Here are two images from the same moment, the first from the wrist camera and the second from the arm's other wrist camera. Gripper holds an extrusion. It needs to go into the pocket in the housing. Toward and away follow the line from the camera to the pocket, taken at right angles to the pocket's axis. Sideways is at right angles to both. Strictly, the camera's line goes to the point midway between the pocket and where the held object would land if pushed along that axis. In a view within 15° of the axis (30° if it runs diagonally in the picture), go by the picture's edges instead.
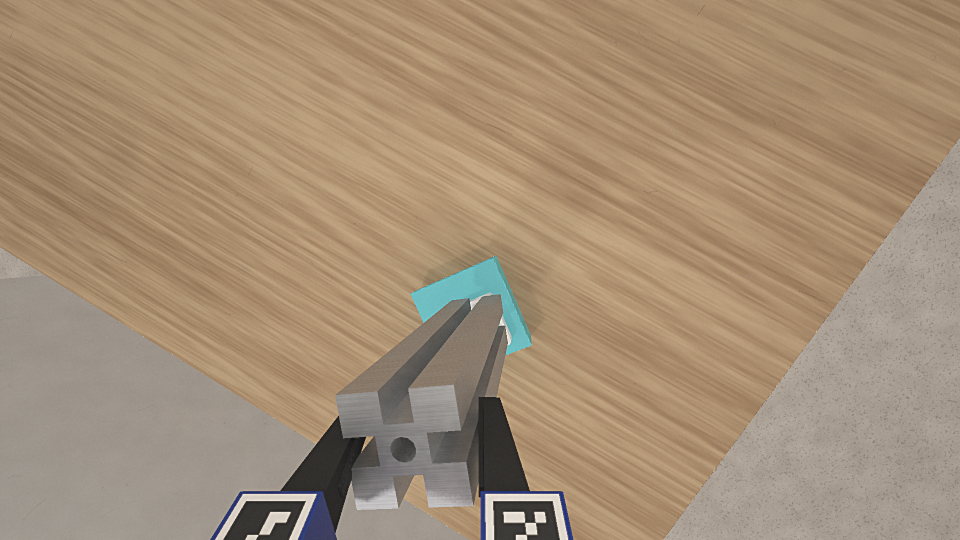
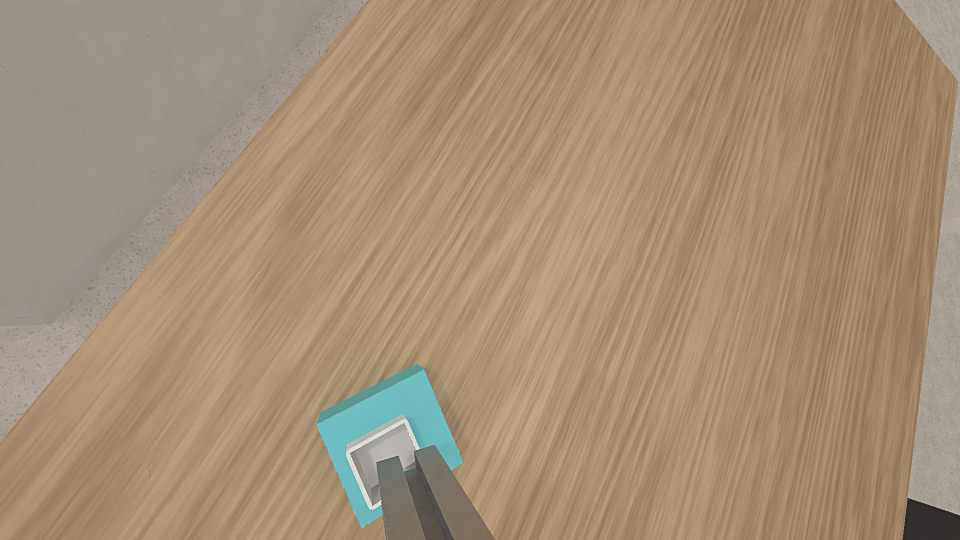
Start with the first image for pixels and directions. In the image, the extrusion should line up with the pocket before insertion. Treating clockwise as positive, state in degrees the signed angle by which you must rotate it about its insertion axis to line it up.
-15°
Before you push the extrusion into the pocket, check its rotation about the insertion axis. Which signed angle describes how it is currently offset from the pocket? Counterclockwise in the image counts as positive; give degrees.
-15°
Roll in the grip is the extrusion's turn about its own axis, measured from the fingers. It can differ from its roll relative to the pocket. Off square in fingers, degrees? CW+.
-9°
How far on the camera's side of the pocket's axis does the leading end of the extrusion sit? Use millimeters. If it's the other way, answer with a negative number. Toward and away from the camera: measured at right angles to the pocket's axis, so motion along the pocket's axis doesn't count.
10.0
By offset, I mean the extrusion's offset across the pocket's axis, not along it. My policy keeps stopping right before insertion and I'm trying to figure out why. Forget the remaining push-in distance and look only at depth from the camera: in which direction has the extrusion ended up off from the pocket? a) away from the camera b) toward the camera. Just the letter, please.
b
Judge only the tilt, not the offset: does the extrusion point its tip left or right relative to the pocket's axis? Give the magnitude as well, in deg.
right, 1°
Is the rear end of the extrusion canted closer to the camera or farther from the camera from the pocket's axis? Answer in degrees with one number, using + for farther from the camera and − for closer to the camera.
1
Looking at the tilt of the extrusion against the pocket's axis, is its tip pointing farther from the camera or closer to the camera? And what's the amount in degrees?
closer, 1°
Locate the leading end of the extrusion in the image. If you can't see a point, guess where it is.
(479, 321)
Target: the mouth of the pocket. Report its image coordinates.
(476, 328)
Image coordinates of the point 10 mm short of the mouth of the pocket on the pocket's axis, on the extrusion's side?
(474, 332)
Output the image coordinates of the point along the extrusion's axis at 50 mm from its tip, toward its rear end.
(463, 348)
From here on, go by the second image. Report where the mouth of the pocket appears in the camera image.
(388, 463)
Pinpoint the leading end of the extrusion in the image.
(410, 483)
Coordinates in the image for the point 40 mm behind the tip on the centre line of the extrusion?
(425, 526)
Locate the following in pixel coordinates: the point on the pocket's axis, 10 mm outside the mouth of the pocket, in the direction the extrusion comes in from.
(390, 470)
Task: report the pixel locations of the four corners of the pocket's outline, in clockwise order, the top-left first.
(349, 453), (404, 422), (425, 472), (372, 505)
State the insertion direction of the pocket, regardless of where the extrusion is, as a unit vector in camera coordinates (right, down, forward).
[-0.34, 0.11, 0.93]
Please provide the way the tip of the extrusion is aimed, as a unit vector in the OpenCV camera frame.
[-0.34, 0.13, 0.93]
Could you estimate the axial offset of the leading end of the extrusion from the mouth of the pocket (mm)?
17.9 mm
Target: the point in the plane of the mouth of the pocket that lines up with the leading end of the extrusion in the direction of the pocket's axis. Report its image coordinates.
(405, 468)
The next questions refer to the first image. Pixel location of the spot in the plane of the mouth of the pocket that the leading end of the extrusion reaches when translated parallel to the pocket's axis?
(483, 315)
